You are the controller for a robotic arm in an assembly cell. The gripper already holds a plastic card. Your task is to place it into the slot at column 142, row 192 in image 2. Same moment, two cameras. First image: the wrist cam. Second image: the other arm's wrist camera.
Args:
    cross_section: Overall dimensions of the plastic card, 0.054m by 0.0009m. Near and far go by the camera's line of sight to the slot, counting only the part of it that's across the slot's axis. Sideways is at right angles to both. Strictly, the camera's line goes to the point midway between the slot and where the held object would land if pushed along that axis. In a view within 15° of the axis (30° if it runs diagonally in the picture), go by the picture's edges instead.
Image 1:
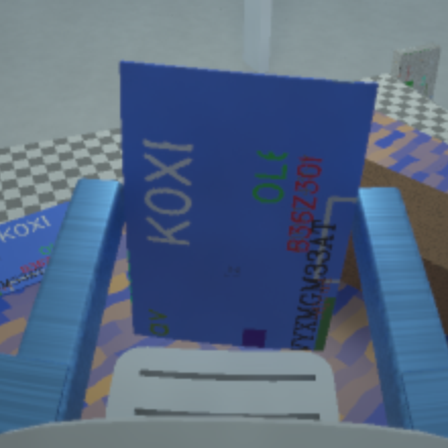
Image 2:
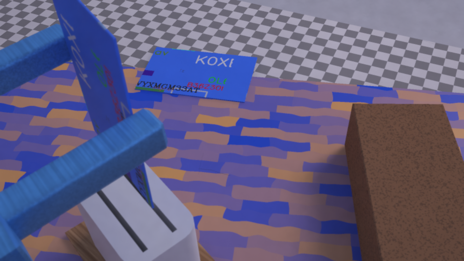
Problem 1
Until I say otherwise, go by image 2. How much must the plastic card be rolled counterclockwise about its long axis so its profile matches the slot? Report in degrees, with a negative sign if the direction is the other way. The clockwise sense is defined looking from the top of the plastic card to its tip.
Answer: 3
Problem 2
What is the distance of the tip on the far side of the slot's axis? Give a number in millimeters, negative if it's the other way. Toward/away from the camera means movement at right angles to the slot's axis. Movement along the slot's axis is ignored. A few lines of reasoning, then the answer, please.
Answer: Image 2: tip at (122, 166), slot at (142, 192)
Image 1: tip at (228, 344), slot at (227, 377)
Let g be the gap along the axis, d the offset away from image 2's camera, and s the offset to the right in image 2
s ≈ -5.2 mm
In image 2 it looks 13.5 mm out along the axis: 0.62 g + 0.78 d + 0.01 s = 13.5
In image 1 it looks 0.3 mm across the axis (right is positive): -0.94 d + 0.34 s = 0.3
Solving: g = 24.6 mm, d = -2.2 mm
Final answer: -2.2
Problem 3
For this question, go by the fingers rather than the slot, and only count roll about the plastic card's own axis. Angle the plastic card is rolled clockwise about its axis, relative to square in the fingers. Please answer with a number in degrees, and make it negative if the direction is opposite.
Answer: 3
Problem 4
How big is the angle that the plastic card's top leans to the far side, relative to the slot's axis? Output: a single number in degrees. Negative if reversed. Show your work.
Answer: If it were straight, the plastic card would be seen about 42° from end-on
It's seen about 40° from end-on
Its top leans 42 - 40 = 2° to the near side, so its tip points to the far side
Final answer: -2
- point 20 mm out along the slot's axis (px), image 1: (227, 339)
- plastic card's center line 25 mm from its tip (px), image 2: (111, 128)
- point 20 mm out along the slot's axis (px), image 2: (134, 166)
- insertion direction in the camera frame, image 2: [0.03, 0.69, 0.72]
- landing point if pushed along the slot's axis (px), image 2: (132, 199)
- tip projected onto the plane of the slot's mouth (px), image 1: (228, 391)
